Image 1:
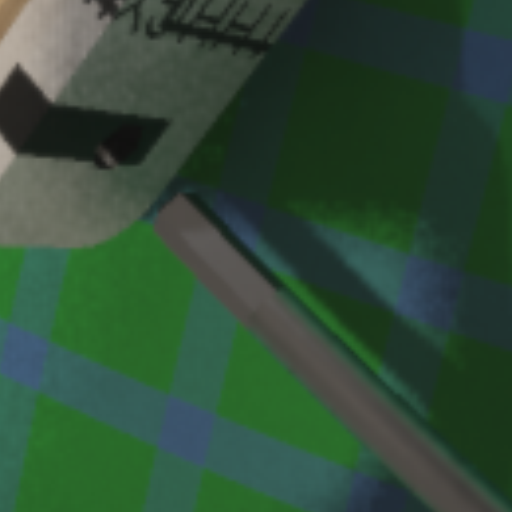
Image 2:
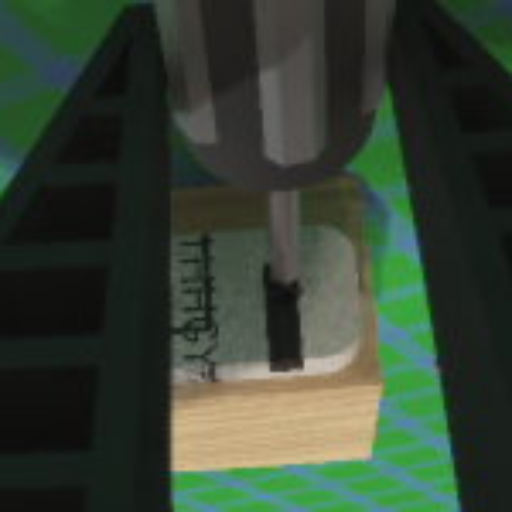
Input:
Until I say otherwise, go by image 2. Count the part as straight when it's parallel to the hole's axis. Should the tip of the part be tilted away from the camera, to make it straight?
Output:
Yes
